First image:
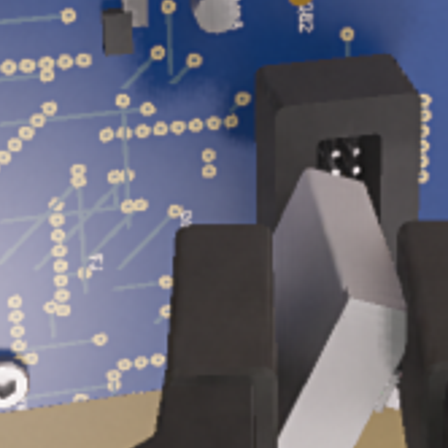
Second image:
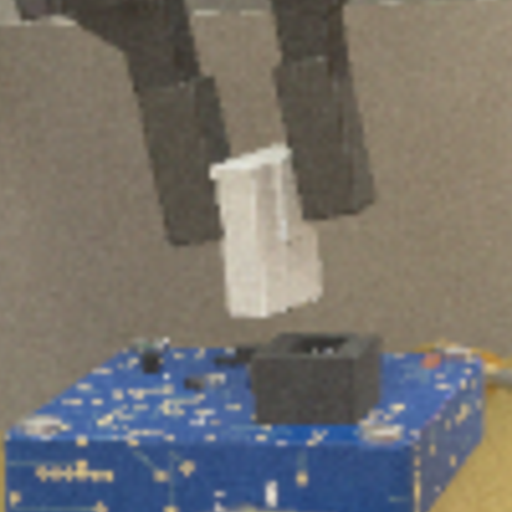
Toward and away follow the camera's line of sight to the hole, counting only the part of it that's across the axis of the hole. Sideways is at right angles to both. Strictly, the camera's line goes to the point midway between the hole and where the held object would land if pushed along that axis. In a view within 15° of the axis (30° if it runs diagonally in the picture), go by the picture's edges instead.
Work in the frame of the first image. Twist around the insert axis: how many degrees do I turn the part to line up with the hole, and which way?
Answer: 22°, counterclockwise
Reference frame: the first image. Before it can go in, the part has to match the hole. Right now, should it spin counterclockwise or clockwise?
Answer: counterclockwise
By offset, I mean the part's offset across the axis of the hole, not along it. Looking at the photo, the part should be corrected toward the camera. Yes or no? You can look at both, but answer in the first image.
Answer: No
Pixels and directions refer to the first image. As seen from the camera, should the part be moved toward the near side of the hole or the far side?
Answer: far
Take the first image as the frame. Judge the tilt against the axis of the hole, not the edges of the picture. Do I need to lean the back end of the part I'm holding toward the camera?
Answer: Yes.
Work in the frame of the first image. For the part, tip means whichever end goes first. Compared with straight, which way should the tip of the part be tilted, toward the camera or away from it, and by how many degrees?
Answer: Away from the camera, 2°
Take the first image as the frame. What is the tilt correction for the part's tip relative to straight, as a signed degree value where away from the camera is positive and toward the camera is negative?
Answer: +2°
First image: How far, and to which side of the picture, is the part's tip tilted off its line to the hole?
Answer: 5° to the right
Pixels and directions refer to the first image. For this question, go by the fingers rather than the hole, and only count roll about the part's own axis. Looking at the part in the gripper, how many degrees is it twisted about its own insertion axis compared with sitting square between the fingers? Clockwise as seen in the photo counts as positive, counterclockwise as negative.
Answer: 23°
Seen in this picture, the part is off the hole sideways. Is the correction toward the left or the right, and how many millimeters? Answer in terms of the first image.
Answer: Toward the right, 6.2 mm
